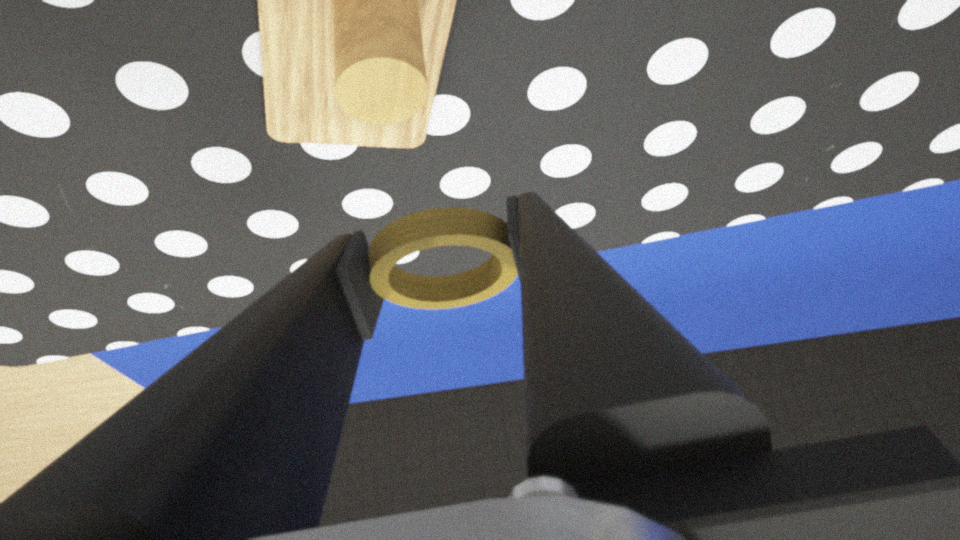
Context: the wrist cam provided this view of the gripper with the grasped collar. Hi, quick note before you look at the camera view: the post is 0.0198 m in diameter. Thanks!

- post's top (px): (382,93)
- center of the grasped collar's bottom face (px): (442,248)
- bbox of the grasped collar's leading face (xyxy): [368, 206, 514, 283]
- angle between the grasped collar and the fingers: 35 degrees
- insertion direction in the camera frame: [-0.12, -0.87, 0.49]
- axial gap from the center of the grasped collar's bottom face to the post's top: 40.1 mm
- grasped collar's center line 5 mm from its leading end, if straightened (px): (445,271)
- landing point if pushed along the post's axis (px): (425,91)

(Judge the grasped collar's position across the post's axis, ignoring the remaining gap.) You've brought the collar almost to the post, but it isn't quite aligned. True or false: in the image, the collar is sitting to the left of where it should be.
False

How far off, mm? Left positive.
-9.3 mm

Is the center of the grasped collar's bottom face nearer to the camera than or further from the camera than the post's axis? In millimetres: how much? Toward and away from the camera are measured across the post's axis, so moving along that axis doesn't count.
0.4 mm further

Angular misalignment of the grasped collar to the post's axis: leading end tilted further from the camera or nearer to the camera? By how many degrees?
0 degrees
